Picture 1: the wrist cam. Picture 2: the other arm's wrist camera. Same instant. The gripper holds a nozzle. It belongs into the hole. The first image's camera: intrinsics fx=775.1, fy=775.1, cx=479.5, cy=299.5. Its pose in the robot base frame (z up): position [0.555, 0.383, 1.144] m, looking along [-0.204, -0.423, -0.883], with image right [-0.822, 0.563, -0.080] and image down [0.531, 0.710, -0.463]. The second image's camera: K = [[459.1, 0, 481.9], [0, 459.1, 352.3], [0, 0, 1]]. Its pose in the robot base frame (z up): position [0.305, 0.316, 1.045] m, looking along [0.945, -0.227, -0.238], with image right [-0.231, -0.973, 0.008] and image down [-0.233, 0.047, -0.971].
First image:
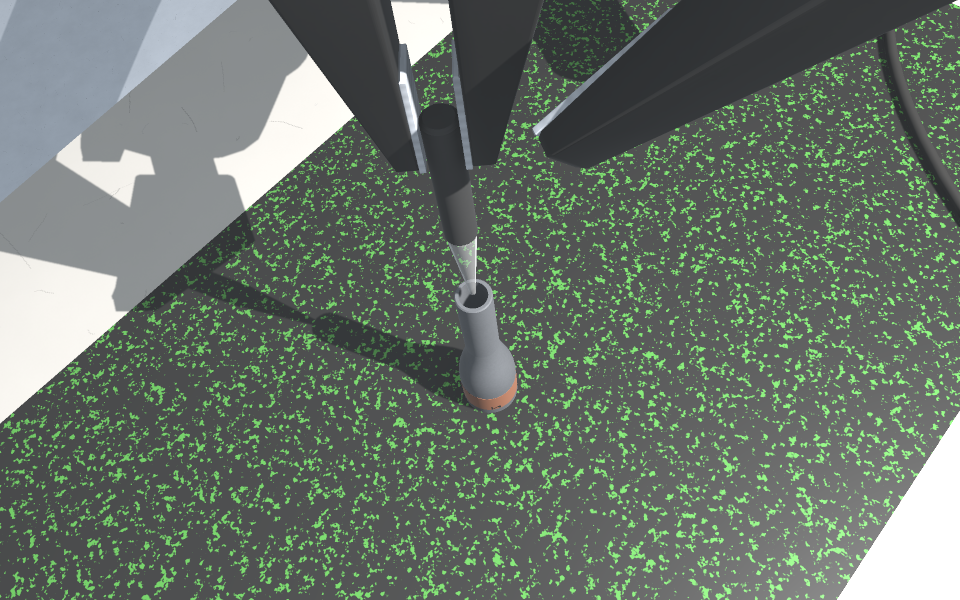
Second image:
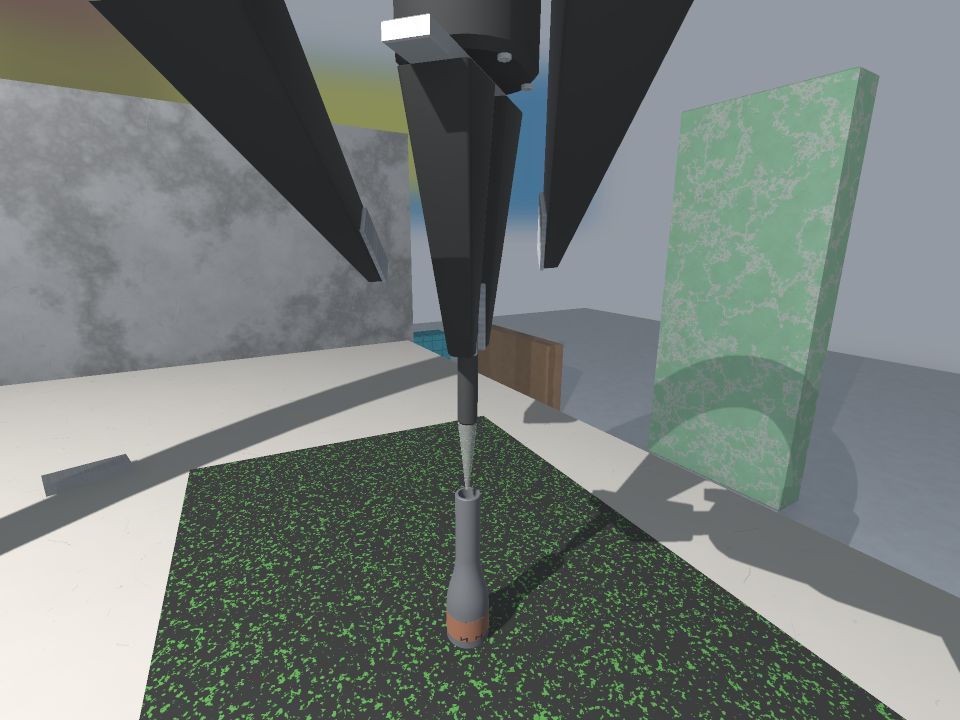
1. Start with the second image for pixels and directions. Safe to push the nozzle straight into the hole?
Yes. It's lined up and straight, so slide it straight in.
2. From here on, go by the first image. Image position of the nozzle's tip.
[472, 292]
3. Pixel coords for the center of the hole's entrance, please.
[473, 295]
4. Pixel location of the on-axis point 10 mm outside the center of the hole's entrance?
[470, 280]
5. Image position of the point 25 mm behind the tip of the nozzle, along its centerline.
[464, 251]
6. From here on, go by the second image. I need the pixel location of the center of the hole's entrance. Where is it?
[467, 493]
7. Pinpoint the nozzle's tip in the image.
[467, 489]
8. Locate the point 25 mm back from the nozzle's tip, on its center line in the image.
[467, 442]
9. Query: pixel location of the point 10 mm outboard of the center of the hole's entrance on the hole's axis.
[467, 474]
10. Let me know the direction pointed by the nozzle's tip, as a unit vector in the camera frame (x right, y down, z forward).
[-0.01, 0.97, 0.24]
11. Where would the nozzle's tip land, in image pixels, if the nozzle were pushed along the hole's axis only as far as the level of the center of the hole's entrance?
[467, 493]
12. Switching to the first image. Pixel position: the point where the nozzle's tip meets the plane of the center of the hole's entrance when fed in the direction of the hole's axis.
[473, 295]
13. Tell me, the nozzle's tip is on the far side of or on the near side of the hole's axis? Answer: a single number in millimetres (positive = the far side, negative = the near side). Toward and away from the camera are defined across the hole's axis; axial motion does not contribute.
0
